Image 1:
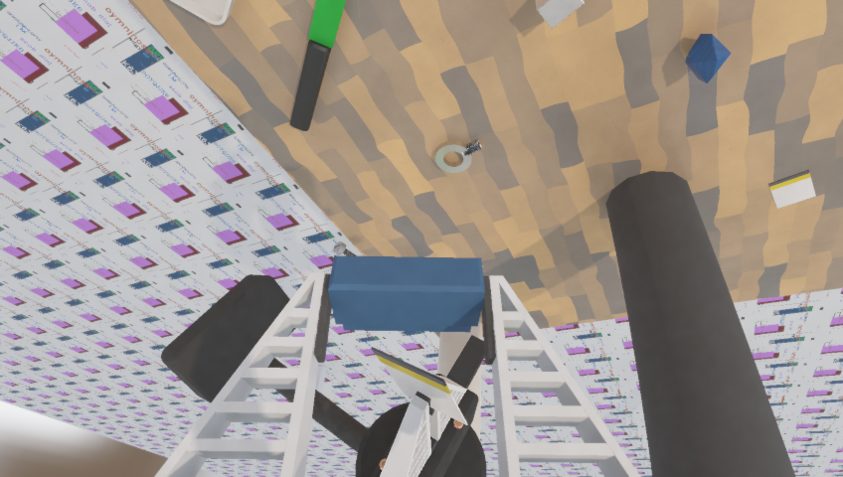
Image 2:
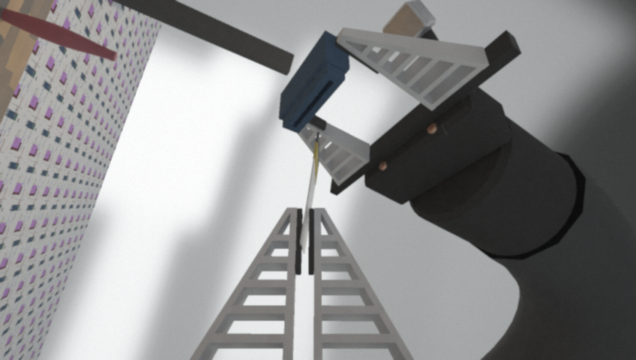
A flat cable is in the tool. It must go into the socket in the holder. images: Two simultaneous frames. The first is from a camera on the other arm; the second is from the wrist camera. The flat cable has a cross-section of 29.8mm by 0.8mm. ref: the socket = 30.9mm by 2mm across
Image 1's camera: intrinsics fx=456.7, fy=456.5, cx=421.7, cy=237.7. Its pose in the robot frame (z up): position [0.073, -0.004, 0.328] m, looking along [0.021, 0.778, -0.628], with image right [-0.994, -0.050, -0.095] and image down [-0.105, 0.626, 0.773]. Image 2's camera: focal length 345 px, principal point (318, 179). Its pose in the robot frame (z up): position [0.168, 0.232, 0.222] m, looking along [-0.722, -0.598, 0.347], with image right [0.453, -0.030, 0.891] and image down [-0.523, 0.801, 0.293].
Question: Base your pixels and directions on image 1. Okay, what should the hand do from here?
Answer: Tilt the flat cable's back end 17 degrees left, pivoting on its leading end. Twist it 31 degrees clockwise, as seen from its back end. Shift the flat cable 1 mm right and 3 mm to the far side. Then slide it straight in.
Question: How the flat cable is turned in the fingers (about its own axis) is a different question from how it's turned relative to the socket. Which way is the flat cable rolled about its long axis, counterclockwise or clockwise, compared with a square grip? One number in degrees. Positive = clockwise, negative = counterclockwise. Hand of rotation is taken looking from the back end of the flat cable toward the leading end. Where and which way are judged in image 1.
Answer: -1
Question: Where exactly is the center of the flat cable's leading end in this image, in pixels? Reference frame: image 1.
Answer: (405, 363)
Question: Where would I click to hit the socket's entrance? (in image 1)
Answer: (407, 319)
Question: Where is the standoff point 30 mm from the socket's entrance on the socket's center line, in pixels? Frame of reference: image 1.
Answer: (407, 365)
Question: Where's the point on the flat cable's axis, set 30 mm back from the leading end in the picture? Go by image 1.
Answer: (428, 399)
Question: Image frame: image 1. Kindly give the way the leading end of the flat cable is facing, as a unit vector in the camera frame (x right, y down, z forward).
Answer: [-0.27, -0.65, -0.71]
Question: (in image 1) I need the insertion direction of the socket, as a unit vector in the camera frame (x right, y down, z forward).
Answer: [0.02, -0.67, -0.74]
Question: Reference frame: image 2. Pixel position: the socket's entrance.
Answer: (311, 106)
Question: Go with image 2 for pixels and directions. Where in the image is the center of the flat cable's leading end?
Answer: (318, 149)
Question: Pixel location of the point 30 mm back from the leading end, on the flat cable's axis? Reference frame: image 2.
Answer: (306, 224)
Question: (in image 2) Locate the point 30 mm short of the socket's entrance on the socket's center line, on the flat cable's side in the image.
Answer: (310, 163)
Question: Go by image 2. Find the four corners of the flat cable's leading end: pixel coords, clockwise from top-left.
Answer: (317, 132), (319, 132), (319, 163), (317, 162)
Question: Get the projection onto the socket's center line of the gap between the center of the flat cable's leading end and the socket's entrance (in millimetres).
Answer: 22 mm
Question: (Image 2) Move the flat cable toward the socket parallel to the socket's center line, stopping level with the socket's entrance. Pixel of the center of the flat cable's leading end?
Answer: (318, 107)
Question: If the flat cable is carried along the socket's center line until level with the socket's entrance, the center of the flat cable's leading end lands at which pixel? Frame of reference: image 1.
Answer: (405, 328)
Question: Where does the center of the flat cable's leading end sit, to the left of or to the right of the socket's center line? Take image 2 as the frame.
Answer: right
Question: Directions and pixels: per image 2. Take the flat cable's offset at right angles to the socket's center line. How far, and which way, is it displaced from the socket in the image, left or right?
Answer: 3 mm right
